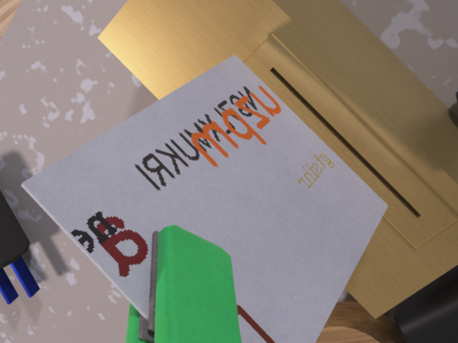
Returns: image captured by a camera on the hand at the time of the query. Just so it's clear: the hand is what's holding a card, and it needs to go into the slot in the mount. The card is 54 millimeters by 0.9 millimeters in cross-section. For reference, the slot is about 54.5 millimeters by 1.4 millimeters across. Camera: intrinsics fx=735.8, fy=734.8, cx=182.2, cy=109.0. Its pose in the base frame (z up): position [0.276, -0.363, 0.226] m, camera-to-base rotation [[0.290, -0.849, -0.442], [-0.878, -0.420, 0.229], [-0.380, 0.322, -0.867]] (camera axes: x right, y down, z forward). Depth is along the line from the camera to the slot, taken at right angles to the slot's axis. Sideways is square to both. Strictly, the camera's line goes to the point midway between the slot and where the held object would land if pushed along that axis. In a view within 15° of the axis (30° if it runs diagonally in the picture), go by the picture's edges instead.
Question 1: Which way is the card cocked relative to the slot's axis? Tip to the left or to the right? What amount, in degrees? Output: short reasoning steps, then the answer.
Tip at (309, 129)
50 mm back along its center line: (230, 212)
If it were straight, that would be at (249, 218)
The difference has a component of 19.9 px to the left
At about 5.17 px/mm, that's 19.9 / 5.17 = 3.8 mm
Its rear end leans asin(3.8 / 50) = 4° that way, so its tip points to the right
So: 4 degrees right
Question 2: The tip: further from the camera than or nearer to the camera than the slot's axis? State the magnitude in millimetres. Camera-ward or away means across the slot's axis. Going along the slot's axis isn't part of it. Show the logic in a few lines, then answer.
Tip at (309, 129), slot at (344, 142)
Gap along the axis ≈ 8.5 mm
Pushed straight in, it lands at (316, 118)
Its miss has a component of 6.9 px nearer to the camera
Scale that way ≈ 3.49 px/mm
Offset = 6.9 / 3.49 = 2.0 mm
So: 2.0 mm nearer
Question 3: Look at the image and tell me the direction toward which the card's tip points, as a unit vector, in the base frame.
[0.02, -0.08, -1.00]
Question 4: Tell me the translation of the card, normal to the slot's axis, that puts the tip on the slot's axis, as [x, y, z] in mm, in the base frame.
[-2.9, -9.2, 0.0]
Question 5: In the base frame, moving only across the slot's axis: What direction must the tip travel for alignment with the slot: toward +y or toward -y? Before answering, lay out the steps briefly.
Move to the right ≈ 9.4 mm, along [-0.10, -1.00, 0.00]
Move further from the camera ≈ 2.0 mm, along [-1.00, 0.10, 0.00]
y: 9.4 × -1.0 + 2.0 × 0.1 = -9.2 mm
So: -y
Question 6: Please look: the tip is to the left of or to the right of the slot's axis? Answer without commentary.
left
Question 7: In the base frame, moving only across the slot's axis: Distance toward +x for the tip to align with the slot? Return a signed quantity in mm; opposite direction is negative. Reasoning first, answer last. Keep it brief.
Move to the right ≈ 9.4 mm, along [-0.10, -1.00, 0.00]
Move further from the camera ≈ 2.0 mm, along [-1.00, 0.10, 0.00]
x: 9.4 × -0.1 + 2.0 × -1.0 = -2.9 mm
So: -2.9
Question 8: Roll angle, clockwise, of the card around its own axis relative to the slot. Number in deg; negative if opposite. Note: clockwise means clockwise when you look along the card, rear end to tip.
-2
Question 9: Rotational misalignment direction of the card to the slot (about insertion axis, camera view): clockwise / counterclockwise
counterclockwise
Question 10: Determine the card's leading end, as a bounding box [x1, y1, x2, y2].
[236, 57, 384, 203]
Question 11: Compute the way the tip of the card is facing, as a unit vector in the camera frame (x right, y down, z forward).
[0.45, -0.30, 0.84]
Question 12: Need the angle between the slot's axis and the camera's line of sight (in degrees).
24
